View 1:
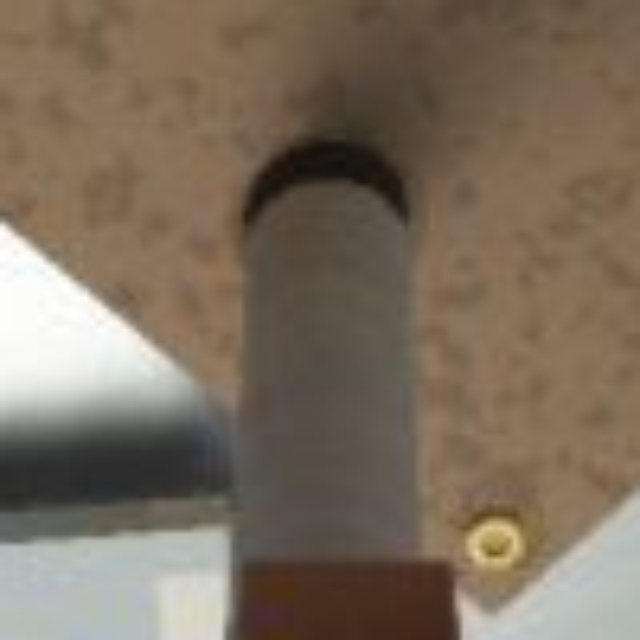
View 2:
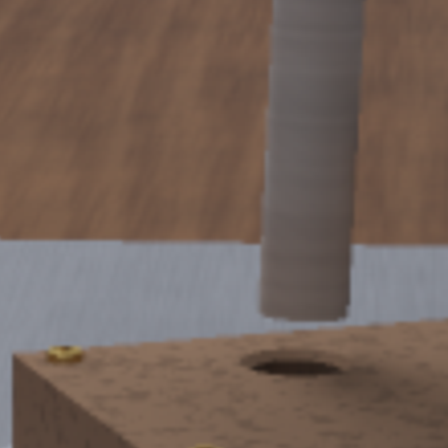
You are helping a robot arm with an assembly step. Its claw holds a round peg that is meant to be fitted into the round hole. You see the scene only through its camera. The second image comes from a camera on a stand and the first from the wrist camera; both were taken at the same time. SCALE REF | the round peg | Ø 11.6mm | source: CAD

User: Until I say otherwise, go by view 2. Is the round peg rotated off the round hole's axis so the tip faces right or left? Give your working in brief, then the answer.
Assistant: Tip at (303, 313)
30 mm back along its center line: (315, 81)
If it were straight, that would be at (308, 83)
The difference has a component of 7.0 px right
At about 7.93 px/mm, that's 7.0 / 7.93 = 0.9 mm
Its back end leans asin(0.9 / 30) = 2° that way, so its tip points left
Final answer: left
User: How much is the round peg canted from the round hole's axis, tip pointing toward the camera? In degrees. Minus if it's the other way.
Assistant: +3
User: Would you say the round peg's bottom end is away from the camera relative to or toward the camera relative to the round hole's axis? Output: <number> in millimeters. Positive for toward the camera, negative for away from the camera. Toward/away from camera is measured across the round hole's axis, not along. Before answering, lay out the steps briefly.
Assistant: View 2: tip at (303, 313), round hole at (296, 362)
View 1: tip at (329, 254), round hole at (327, 222)
Let g be the gap along the axis, d the offset away from view 2's camera, and s the offset to the right in view 2
s ≈ 0.7 mm
In view 2 it looks 6.2 mm out along the axis: 0.97 g + 0.24 d = 6.2
In view 1 it looks -0.2 mm across the axis (right is positive): -0.96 d - 0.29 s = -0.2
Solving: g = 6.4 mm, d = 0.0 mm
Final answer: 0.0
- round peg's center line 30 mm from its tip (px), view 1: (327, 473)
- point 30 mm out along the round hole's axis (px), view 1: (354, 432)
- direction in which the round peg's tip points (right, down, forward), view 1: [0.00, -0.49, 0.87]
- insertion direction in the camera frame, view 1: [-0.06, -0.49, 0.87]
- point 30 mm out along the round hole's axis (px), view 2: (301, 133)
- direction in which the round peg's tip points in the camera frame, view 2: [-0.03, 0.97, 0.23]
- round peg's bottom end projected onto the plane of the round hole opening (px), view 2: (302, 362)
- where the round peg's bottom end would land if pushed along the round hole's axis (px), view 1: (324, 213)
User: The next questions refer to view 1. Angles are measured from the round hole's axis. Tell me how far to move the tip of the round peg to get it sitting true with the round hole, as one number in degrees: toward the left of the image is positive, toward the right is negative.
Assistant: 4°
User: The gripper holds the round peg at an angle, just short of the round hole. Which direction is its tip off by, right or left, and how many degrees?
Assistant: Right, 4 degrees
